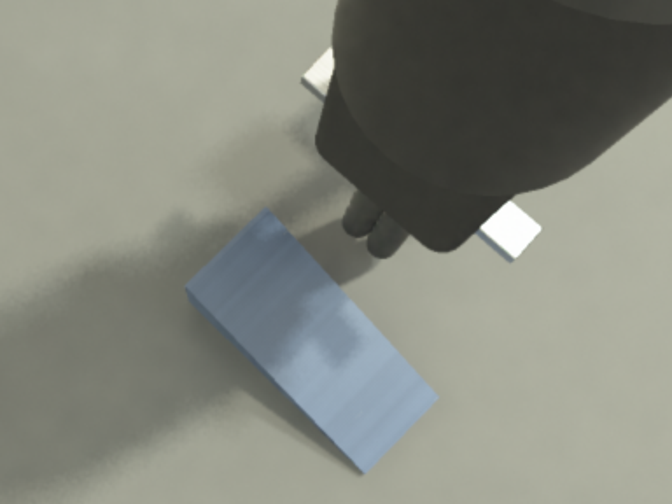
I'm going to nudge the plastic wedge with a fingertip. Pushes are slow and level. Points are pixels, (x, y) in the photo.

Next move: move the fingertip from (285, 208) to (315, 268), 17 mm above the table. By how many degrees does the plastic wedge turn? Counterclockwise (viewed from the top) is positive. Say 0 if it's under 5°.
0
